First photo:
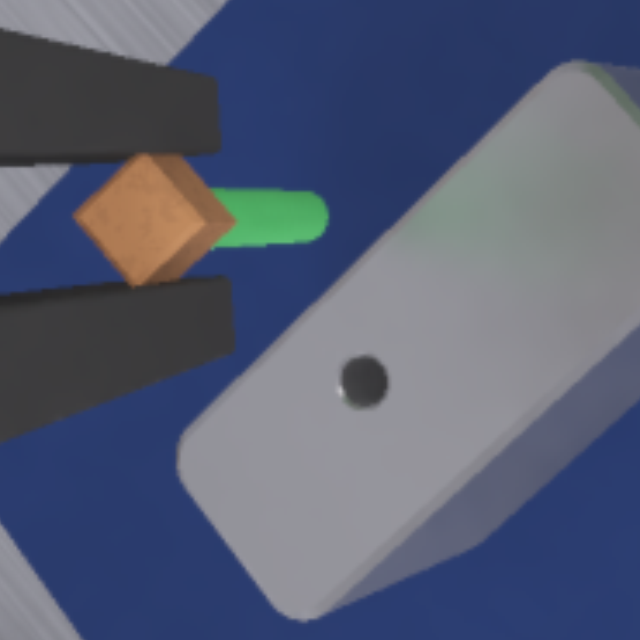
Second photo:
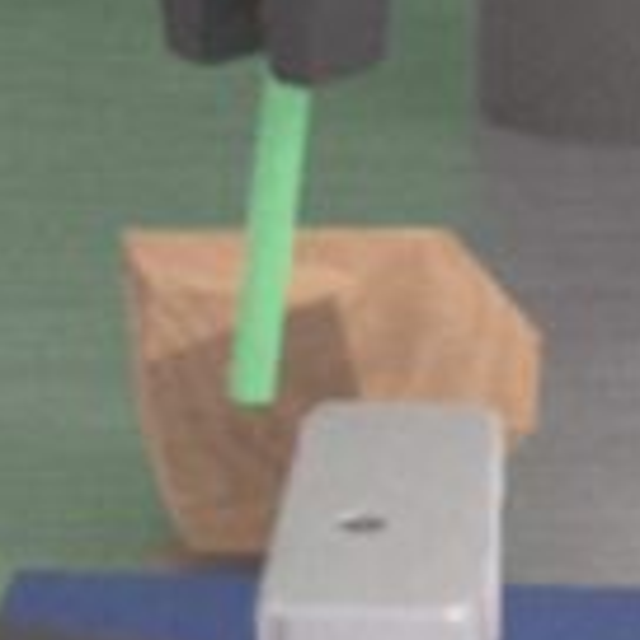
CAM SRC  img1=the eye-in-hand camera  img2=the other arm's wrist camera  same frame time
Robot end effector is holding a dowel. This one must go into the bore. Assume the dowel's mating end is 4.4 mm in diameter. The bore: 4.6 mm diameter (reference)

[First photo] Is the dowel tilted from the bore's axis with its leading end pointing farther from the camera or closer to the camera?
Farther
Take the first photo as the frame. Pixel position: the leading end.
x=303, y=216
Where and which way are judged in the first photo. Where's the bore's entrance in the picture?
x=362, y=381
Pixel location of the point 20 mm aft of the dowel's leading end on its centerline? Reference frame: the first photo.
x=243, y=217
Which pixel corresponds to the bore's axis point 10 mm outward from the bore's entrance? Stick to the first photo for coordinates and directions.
x=316, y=391
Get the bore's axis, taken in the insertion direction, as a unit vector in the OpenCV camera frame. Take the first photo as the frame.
[0.44, 0.04, 0.90]
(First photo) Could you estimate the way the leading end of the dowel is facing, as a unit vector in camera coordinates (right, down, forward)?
[0.26, 0.07, 0.96]
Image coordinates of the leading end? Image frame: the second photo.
x=249, y=396
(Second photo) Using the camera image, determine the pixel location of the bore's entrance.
x=361, y=522
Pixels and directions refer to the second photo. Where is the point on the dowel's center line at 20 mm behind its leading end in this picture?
x=272, y=204
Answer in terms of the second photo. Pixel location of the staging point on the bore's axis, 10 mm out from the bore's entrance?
x=361, y=429
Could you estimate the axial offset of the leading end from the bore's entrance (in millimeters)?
9.8
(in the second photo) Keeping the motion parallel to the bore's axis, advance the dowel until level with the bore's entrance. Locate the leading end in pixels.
x=251, y=485
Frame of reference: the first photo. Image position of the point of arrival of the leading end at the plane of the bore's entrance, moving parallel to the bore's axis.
x=348, y=214
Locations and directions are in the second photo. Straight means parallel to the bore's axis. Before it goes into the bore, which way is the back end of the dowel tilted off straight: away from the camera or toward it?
The back end is tilted 9° away from the camera.
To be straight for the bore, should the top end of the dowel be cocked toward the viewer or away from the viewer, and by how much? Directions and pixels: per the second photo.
Toward the viewer, 9°
